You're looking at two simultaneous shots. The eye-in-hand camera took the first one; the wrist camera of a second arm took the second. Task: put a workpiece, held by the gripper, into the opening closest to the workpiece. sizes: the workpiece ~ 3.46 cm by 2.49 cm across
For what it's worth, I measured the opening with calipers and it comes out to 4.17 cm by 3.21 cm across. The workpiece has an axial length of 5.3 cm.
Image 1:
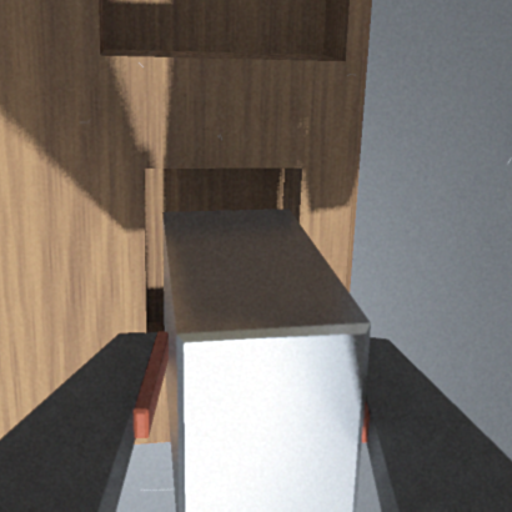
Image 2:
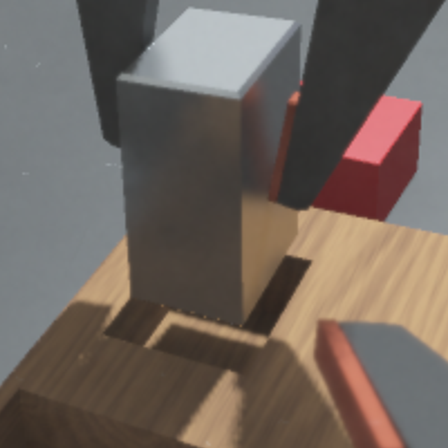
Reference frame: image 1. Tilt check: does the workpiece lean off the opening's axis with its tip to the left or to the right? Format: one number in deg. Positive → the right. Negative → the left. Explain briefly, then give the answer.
Tip at (225, 290)
50 mm back along its center line: (269, 435)
If it were straight, that would be at (269, 435)
The difference has a component of 0.0 px to the right
At about 7.37 px/mm, that's 0.0 / 7.37 = 0.0 mm
Its tail end leans asin(0.0 / 50) = 0° that way
Answer: 0
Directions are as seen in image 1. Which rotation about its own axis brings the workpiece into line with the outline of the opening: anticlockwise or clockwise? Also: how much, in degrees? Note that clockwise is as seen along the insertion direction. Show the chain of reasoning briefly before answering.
Across its tip, its midline runs from (168, 292) to (280, 287)
Matched to the opening, that would run from (168, 292) to (280, 288)
So it's rolled about 1° anticlockwise
Answer: clockwise, 1°
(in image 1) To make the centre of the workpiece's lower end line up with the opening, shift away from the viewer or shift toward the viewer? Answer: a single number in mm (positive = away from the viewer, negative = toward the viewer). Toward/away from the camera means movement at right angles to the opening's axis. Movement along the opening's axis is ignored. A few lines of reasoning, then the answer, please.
Image 1: tip at (225, 290), opening at (222, 265)
Image 2: tip at (216, 268), opening at (210, 296)
Let g be the gap along the axis, d the offset away from image 1's camera, and s the offset to the right in image 1
s ≈ -1.0 mm
In image 1 it looks 5.0 mm out along the axis: 0.38 g + 0.92 d + 0.01 s = 5.0
In image 2 it looks 6.0 mm out along the axis: 0.79 g + 0.6 d + 0.07 s = 6.0
Solving: g = 5.2 mm, d = 3.3 mm
Answer: -3.3
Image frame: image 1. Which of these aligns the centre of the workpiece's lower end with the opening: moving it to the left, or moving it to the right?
right
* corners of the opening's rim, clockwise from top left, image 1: (143, 168), (302, 167), (292, 350), (146, 358)
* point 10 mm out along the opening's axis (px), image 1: (228, 283)
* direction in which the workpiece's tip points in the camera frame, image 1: [-0.18, -0.29, 0.94]
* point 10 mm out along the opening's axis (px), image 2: (209, 258)
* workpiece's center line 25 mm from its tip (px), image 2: (214, 170)
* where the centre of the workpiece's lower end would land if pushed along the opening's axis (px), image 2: (216, 287)
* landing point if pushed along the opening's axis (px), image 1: (222, 280)
